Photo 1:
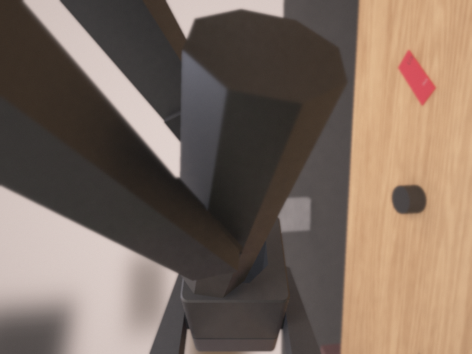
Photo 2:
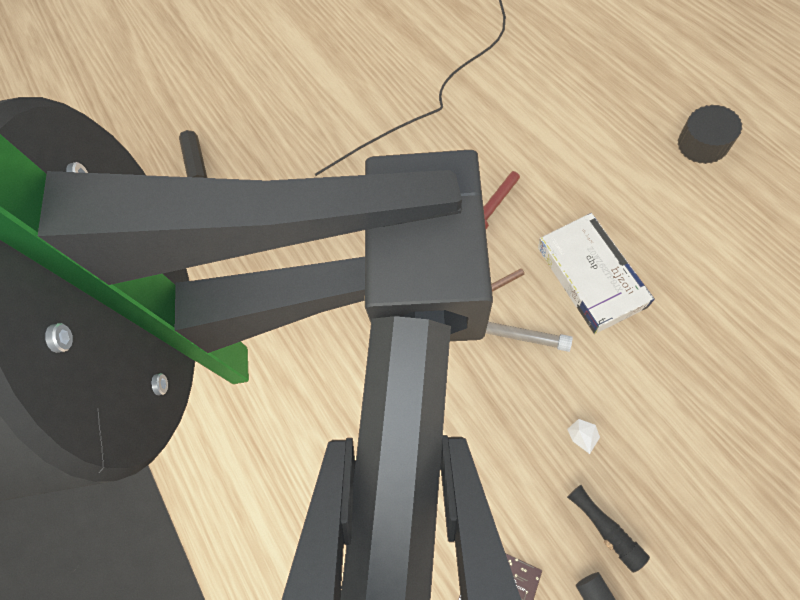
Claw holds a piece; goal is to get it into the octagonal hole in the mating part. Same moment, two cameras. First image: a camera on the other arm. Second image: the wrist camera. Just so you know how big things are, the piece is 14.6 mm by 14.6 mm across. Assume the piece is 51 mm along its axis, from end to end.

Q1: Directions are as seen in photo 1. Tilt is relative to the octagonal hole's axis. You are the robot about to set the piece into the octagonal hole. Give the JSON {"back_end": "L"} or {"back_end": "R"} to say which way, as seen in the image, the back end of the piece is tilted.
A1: {"back_end": "R"}
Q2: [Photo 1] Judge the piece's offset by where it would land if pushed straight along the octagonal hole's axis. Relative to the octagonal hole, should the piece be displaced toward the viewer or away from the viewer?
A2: Away from the viewer
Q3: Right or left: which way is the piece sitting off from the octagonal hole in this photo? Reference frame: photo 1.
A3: left
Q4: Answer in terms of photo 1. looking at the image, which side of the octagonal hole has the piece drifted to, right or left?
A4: left
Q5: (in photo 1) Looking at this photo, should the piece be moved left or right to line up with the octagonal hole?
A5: It should be moved right.
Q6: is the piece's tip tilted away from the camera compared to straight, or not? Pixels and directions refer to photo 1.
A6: yes
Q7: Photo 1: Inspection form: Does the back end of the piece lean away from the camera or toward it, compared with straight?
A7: The back end leans 8° toward the camera.
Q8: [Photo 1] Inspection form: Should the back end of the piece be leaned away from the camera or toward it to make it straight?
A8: The back end should be leaned 8° away from the camera.
